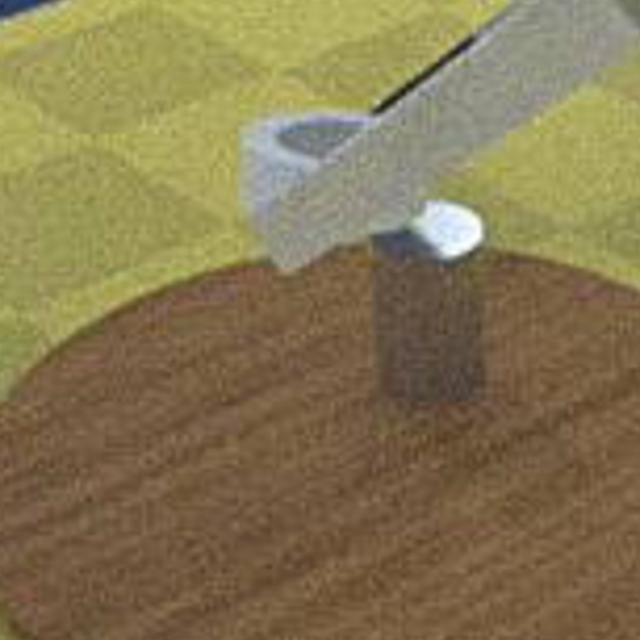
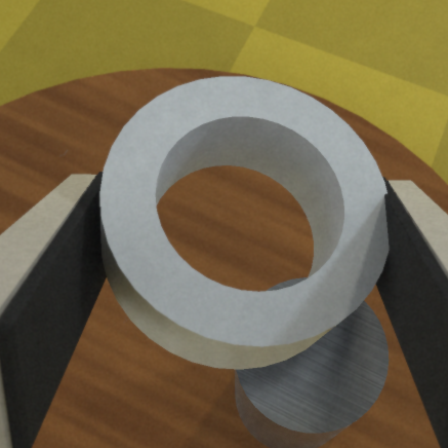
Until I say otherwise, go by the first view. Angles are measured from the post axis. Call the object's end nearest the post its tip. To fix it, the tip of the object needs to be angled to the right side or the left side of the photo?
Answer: It needs to be angled to the right side.
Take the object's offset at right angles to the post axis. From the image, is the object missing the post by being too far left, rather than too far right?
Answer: Yes
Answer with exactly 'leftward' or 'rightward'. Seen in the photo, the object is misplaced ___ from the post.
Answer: leftward
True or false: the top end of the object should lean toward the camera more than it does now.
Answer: True
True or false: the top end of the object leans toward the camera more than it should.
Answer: False
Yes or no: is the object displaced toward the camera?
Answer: Yes
